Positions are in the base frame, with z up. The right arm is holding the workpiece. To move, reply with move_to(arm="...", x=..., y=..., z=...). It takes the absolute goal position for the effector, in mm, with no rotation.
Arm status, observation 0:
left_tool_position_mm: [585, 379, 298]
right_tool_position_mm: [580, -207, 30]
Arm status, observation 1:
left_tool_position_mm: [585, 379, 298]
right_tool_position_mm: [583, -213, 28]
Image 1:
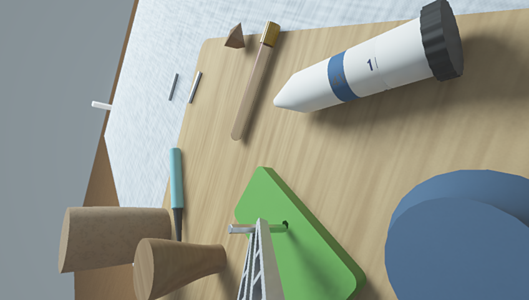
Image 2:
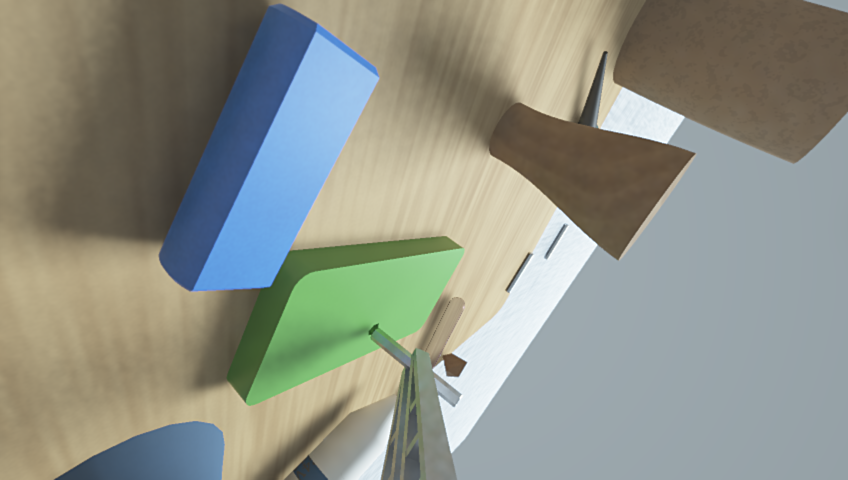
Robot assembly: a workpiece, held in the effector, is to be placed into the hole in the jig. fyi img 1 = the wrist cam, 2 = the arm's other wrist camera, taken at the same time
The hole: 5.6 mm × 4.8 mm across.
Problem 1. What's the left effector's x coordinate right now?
585 mm

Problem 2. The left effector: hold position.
move_to(arm="left", x=585, y=379, z=298)

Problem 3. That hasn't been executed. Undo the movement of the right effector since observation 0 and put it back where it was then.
move_to(arm="right", x=580, y=-207, z=30)
